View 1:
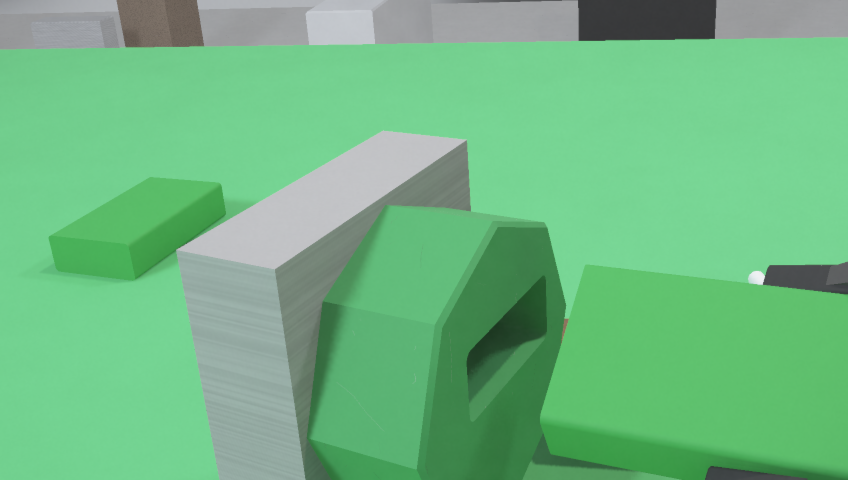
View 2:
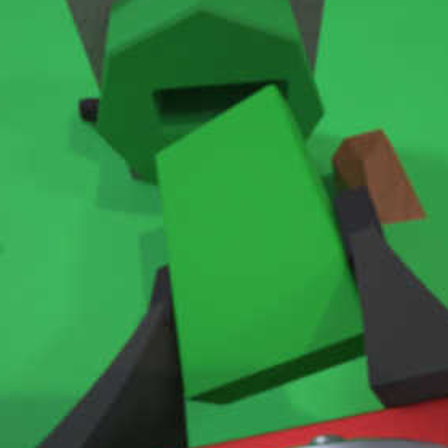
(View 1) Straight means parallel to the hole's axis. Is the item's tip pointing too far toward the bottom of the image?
Yes

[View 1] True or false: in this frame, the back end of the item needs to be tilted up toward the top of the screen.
False

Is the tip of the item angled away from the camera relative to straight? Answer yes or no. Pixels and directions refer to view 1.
no

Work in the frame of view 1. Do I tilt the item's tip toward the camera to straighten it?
No.

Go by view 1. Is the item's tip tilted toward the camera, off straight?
Yes.
